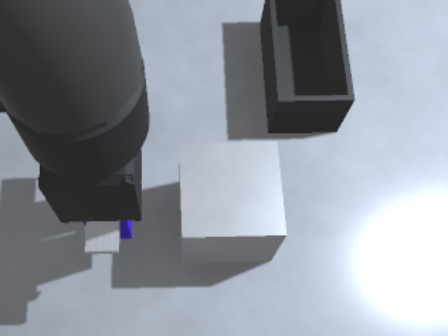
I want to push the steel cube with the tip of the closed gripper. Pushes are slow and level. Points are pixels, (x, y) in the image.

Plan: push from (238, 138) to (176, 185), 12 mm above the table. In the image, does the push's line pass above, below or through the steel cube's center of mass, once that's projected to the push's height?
Above it

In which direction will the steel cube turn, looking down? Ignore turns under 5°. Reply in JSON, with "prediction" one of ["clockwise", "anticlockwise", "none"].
{"prediction": "anticlockwise"}
